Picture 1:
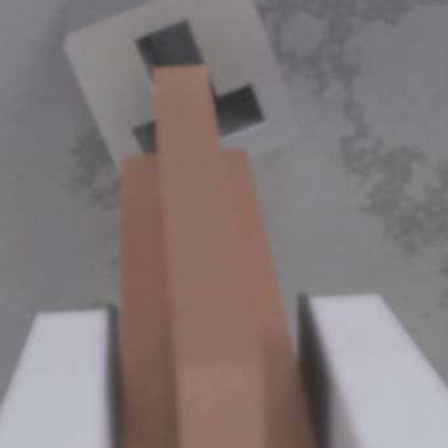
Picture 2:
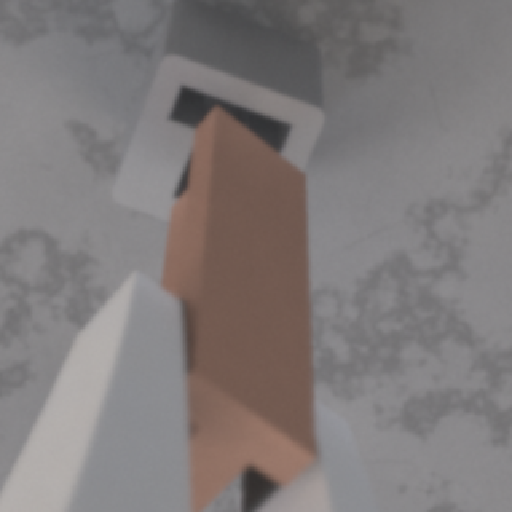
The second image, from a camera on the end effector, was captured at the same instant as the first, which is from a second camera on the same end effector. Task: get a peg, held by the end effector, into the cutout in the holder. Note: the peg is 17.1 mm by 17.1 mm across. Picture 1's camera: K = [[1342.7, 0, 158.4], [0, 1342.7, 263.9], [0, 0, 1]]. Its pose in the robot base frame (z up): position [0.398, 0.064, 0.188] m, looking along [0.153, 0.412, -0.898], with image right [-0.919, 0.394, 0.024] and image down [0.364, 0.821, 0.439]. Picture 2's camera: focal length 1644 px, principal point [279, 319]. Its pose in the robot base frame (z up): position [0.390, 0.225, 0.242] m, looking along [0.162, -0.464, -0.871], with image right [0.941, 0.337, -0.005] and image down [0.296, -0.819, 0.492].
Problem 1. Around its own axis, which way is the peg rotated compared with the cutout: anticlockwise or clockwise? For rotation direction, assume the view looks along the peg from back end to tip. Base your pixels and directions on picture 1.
clockwise
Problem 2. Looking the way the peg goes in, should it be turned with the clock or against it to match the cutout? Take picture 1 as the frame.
Against it
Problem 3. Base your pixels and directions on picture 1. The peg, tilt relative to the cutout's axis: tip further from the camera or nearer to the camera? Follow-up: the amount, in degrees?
nearer, 1°
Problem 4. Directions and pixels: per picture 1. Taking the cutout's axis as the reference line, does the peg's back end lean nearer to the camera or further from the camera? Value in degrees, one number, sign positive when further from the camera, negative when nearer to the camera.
1
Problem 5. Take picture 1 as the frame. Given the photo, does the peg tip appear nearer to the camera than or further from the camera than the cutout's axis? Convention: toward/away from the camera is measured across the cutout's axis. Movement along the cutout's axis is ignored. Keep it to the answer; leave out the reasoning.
further
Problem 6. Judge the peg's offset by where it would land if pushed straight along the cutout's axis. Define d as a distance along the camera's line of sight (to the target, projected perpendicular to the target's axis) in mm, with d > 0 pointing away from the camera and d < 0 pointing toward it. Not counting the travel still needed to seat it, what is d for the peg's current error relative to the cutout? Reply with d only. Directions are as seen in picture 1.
1.7
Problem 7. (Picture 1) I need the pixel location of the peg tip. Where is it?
[182, 127]
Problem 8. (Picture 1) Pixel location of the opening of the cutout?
[183, 88]
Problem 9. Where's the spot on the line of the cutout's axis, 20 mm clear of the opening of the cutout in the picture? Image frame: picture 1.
[190, 139]
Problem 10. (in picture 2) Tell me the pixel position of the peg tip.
[225, 181]
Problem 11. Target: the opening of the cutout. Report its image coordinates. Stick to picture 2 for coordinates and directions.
[217, 156]
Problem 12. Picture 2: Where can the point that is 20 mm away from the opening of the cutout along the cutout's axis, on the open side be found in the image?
[211, 212]
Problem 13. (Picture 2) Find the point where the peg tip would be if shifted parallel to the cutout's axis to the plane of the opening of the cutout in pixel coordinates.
[227, 151]
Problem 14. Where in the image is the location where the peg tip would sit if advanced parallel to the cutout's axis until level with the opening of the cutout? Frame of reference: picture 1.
[179, 100]
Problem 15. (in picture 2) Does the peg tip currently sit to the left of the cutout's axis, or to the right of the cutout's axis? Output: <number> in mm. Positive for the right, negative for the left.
1.5
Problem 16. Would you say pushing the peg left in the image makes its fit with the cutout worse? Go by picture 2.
No
